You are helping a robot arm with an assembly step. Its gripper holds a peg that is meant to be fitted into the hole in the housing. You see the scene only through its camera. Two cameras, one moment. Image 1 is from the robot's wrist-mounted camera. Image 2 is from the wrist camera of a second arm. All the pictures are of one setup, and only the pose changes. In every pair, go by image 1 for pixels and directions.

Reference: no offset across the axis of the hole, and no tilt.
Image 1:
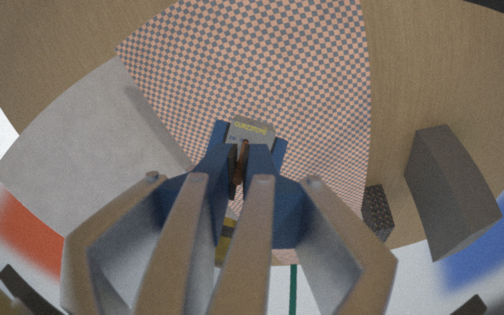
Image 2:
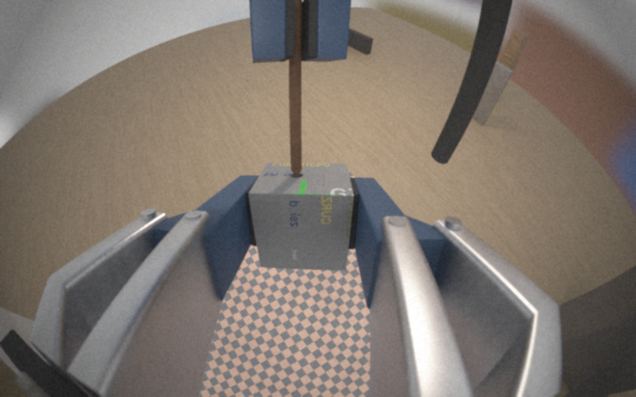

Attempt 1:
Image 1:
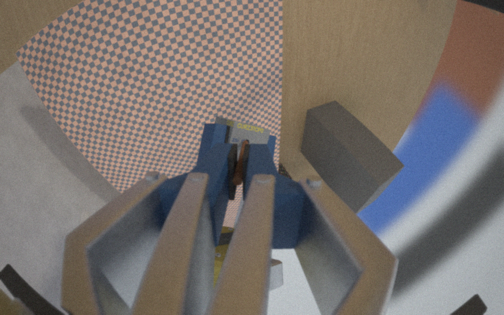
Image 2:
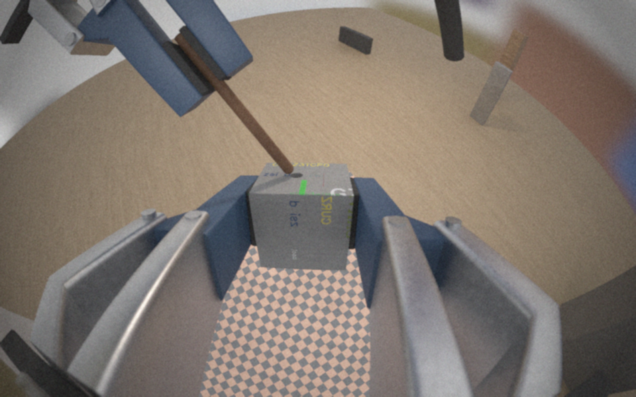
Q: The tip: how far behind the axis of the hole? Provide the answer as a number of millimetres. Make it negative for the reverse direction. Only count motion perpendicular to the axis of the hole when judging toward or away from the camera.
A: -2

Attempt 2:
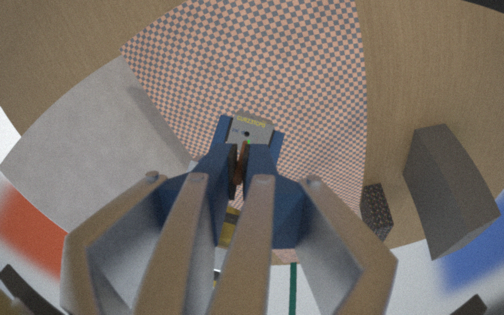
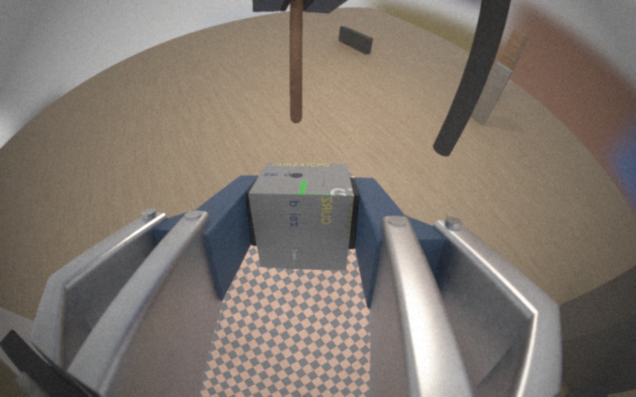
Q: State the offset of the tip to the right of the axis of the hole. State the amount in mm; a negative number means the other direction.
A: 0
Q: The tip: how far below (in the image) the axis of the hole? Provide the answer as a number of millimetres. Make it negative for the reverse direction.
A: 2

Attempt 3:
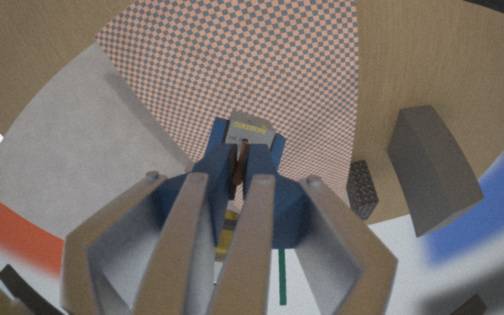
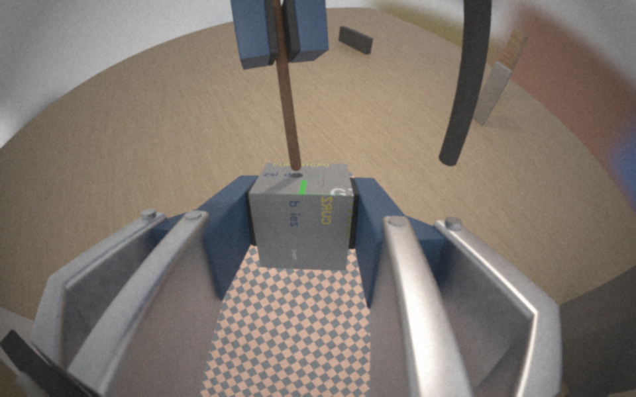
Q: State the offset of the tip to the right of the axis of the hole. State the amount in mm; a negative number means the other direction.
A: 0
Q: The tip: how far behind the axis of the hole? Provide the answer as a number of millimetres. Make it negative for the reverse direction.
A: 0

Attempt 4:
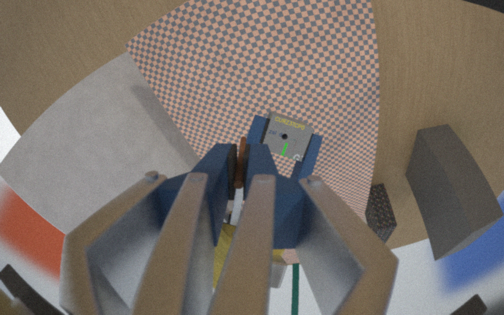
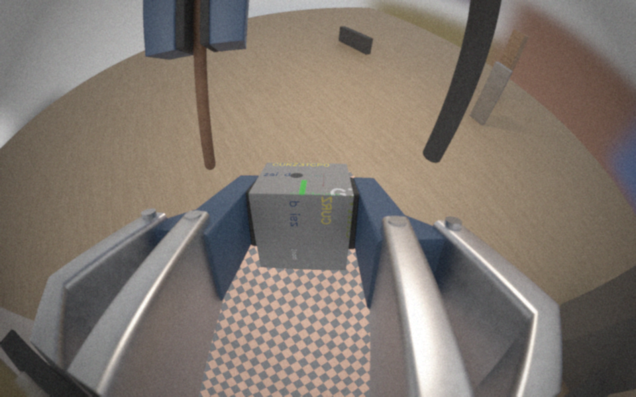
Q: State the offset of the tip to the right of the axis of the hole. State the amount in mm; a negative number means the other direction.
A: -31
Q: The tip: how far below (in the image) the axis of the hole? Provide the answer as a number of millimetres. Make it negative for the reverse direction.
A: 0
